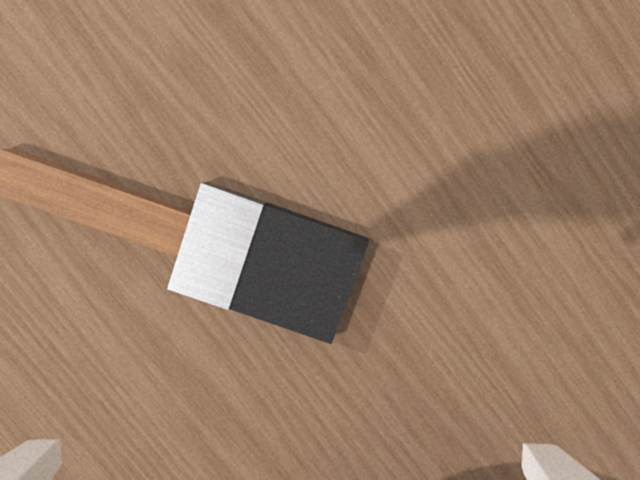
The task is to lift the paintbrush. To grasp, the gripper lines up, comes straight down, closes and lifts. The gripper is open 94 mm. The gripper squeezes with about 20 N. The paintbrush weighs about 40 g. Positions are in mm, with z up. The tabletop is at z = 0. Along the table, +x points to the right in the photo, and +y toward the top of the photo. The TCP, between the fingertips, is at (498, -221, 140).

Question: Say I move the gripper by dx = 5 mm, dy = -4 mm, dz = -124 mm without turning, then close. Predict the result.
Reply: The fingers miss it, and close on air.

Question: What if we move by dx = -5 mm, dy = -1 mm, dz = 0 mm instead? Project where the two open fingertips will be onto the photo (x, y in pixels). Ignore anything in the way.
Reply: (35, 454) and (495, 458)
